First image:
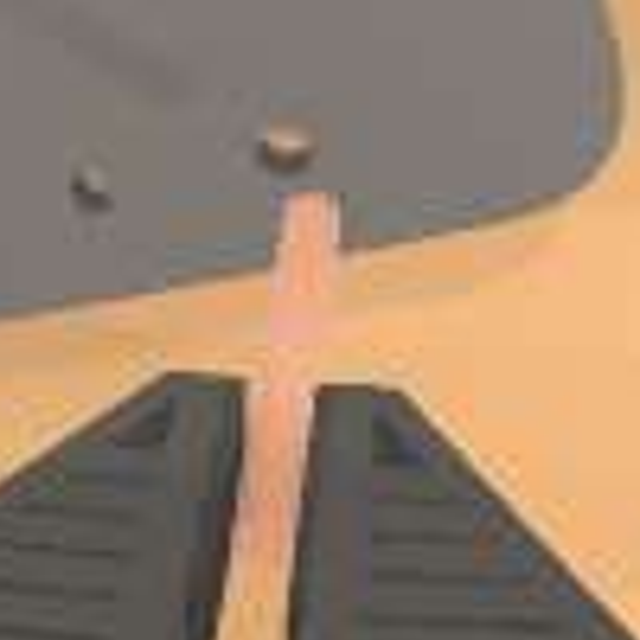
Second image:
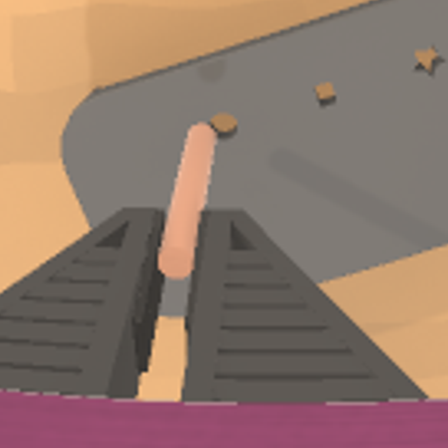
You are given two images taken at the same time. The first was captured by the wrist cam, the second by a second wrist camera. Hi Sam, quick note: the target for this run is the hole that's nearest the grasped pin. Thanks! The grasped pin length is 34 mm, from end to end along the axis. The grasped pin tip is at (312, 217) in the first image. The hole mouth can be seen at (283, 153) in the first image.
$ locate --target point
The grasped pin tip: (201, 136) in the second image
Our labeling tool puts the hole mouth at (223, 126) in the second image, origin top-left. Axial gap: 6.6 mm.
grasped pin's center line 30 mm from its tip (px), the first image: (274, 493)
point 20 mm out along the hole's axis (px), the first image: (255, 314)
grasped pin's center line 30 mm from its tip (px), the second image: (180, 243)
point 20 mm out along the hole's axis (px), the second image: (215, 183)
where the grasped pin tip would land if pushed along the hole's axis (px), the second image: (205, 120)
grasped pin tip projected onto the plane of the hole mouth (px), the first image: (319, 167)
